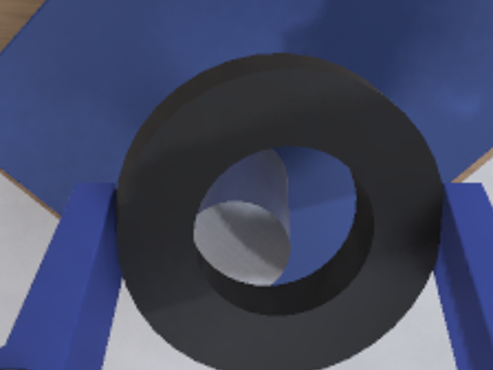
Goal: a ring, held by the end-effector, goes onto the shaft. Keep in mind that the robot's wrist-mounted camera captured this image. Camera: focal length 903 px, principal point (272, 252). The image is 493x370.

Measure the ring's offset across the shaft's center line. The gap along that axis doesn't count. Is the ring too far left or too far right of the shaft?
right
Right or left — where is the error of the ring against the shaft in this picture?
Right
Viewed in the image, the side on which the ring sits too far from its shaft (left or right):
Right
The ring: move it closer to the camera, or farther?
Farther
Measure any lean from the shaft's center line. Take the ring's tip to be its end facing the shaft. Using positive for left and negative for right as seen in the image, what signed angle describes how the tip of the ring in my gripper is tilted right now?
9.5°
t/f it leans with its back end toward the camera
true
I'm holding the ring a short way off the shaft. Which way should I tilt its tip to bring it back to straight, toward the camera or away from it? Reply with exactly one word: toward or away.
toward
